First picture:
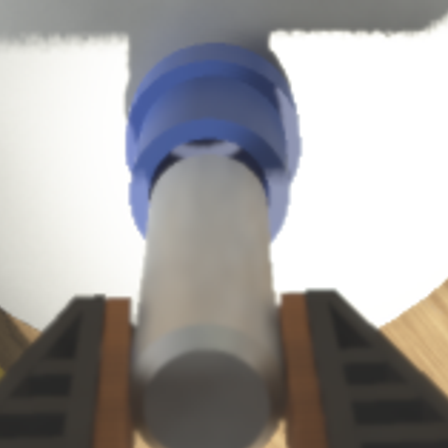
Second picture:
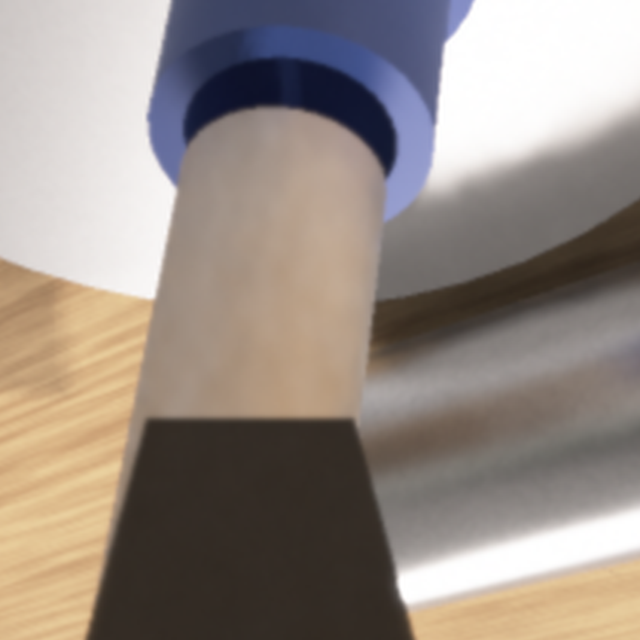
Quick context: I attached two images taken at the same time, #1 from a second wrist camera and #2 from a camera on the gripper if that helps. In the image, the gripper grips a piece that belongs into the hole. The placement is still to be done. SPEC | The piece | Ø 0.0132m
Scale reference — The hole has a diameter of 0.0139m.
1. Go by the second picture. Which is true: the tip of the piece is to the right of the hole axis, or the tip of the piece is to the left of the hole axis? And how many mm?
0.0 mm
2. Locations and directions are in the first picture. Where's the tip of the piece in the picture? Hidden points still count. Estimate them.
(208, 205)
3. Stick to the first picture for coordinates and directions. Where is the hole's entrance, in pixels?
(209, 196)
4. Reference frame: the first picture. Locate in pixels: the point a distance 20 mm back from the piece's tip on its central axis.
(207, 284)
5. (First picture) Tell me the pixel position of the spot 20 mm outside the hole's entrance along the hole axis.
(203, 273)
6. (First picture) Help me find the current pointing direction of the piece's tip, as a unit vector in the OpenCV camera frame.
[0.01, -0.21, 0.98]
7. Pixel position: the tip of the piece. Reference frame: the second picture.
(285, 171)
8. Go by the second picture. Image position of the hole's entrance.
(290, 141)
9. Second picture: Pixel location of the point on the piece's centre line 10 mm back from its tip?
(266, 292)
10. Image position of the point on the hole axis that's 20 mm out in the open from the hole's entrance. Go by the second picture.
(250, 393)
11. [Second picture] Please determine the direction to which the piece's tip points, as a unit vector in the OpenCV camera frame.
[0.13, -0.87, 0.47]
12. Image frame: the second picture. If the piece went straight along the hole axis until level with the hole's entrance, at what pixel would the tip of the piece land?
(290, 141)
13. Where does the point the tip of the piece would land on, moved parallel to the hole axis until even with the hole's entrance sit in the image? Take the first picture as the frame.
(209, 196)
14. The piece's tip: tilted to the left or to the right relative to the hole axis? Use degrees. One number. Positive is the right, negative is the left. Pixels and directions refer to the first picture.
-1
